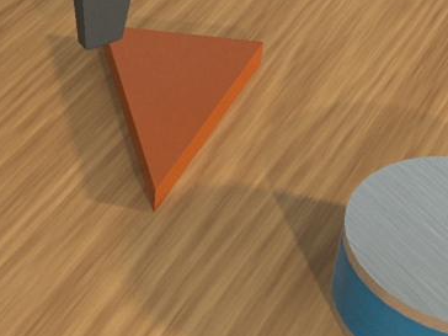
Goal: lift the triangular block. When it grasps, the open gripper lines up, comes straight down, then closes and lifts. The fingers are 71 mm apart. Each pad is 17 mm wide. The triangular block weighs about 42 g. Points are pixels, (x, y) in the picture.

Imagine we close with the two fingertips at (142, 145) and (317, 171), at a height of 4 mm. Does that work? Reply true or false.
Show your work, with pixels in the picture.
Way in: a finger hits the triangular block at (133, 119).
Answer: false
